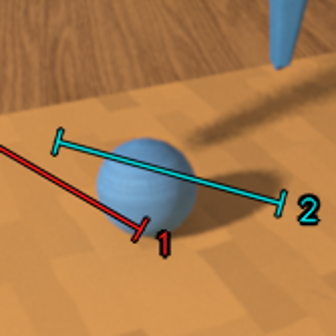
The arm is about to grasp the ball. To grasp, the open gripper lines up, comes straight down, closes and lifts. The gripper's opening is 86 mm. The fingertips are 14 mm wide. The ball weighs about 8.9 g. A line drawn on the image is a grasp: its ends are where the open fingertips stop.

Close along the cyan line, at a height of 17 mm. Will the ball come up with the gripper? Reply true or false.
true
